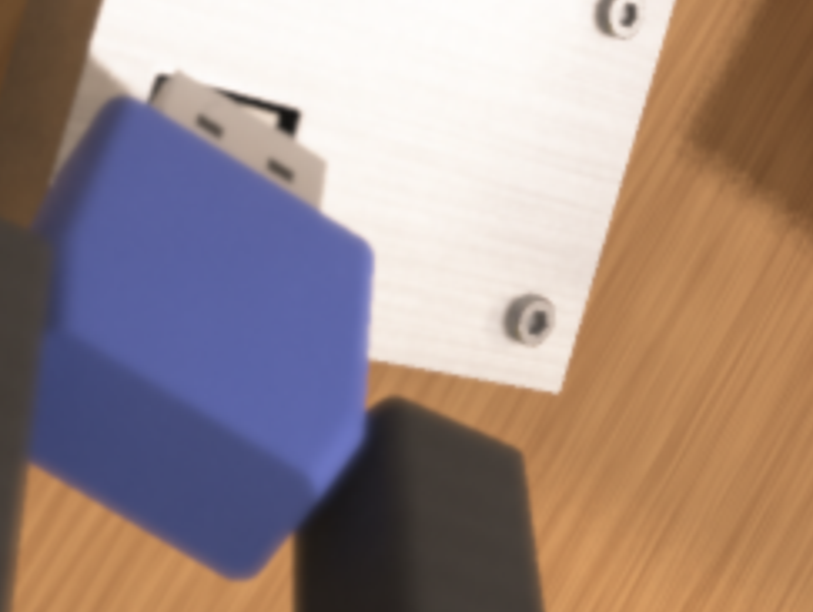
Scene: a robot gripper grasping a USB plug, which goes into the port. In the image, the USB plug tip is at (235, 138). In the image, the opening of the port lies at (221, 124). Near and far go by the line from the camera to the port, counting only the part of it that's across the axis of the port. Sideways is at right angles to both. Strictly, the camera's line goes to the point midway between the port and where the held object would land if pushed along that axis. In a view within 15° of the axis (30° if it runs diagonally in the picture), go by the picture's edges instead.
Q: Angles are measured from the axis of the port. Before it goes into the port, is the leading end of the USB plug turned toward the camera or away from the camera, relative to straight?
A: away
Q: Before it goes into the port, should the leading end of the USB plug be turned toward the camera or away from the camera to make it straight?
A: toward
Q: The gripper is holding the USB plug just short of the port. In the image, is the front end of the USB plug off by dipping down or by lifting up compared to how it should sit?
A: up
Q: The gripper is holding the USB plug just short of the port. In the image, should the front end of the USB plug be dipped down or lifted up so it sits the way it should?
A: down
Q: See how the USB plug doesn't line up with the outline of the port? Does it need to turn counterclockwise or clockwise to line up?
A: counterclockwise
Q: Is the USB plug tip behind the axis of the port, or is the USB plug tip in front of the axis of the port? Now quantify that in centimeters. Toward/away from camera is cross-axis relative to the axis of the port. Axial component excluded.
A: in front, 0.30 cm
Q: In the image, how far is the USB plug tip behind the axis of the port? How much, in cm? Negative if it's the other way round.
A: -0.30
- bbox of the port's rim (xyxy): [134, 69, 303, 176]
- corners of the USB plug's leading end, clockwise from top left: (176, 65), (330, 160), (293, 211), (141, 117)
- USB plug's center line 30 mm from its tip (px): (170, 382)
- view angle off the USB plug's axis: 25 degrees
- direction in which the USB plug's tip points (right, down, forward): [0.10, -0.32, 0.94]
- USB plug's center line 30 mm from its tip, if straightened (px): (510, 261)
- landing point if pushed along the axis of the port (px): (184, 115)
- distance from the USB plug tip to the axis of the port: 0.31 cm
